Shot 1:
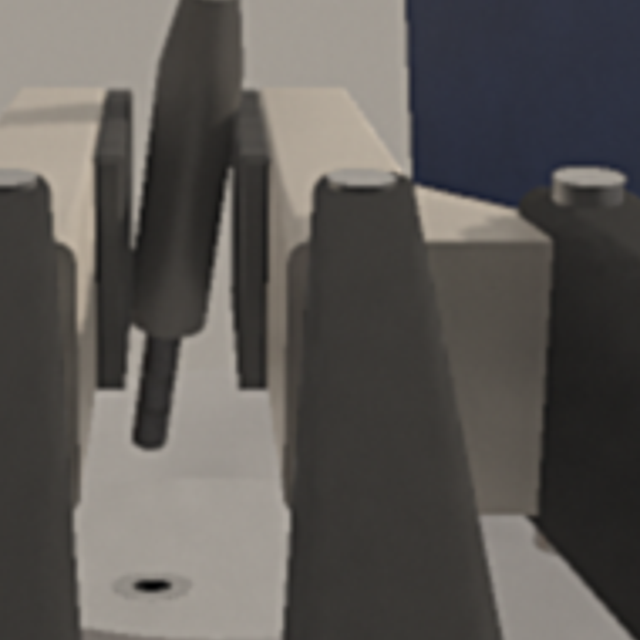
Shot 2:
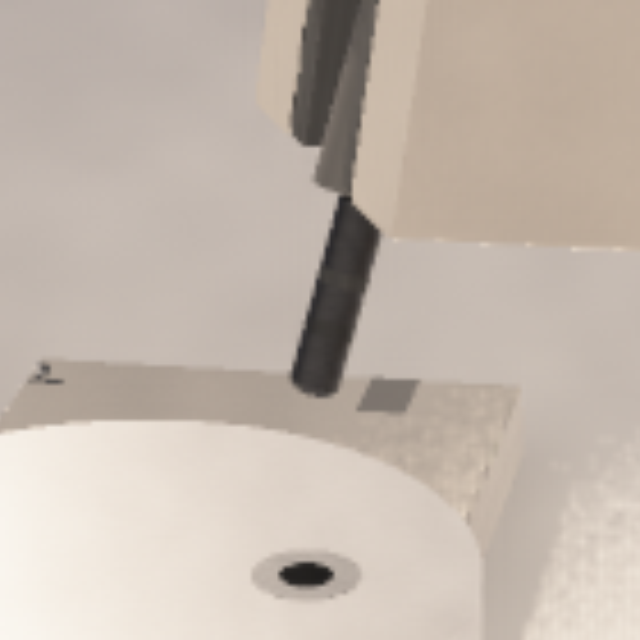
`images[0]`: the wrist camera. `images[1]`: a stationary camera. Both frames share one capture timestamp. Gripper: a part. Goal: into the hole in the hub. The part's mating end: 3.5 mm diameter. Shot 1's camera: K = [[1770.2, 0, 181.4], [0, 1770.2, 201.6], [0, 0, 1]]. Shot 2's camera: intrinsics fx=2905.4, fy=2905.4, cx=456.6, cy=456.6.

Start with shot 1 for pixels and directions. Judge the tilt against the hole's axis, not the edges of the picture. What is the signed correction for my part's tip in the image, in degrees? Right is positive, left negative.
6.8°

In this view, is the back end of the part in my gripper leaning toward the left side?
No

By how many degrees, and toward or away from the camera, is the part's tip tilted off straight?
18.8 degrees, away from the camera.
